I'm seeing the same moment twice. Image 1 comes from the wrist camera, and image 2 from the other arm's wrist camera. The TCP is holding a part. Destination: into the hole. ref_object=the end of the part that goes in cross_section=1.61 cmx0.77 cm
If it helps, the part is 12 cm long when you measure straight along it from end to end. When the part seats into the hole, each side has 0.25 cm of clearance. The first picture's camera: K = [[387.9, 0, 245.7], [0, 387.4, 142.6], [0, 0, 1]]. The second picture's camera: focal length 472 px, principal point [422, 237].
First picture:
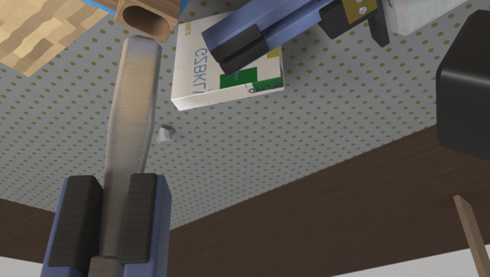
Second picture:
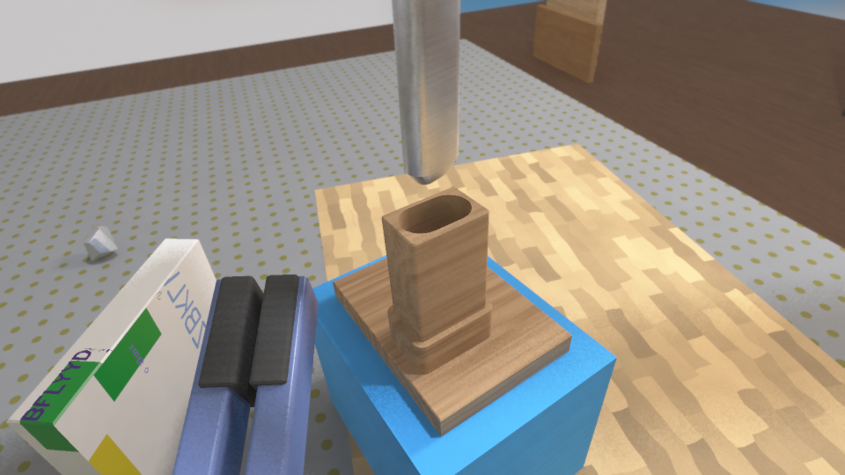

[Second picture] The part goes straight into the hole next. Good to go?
No. Twist the part 13.8 degrees clockwise, as seen from its back end. Then guide it straight in.

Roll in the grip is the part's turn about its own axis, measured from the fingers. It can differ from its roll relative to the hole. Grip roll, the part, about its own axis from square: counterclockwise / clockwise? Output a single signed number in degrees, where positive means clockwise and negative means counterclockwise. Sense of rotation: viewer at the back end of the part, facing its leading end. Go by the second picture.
19.9
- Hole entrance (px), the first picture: [146, 21]
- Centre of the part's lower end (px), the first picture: [144, 40]
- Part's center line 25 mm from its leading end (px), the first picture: [137, 83]
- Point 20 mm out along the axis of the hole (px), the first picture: [140, 54]
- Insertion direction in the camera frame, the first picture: [-0.02, -0.85, 0.53]
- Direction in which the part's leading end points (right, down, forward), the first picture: [-0.04, -0.83, 0.55]
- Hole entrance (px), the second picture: [435, 213]
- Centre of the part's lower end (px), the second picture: [431, 175]
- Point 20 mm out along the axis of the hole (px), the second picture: [431, 144]
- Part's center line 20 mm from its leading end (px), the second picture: [429, 98]
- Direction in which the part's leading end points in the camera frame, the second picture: [0.04, 0.77, 0.63]
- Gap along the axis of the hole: 11.6 mm
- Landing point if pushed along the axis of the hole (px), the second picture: [433, 213]
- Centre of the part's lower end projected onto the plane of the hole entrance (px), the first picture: [147, 21]

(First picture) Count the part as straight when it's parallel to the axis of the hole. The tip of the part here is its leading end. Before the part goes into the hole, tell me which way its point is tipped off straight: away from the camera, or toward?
Away
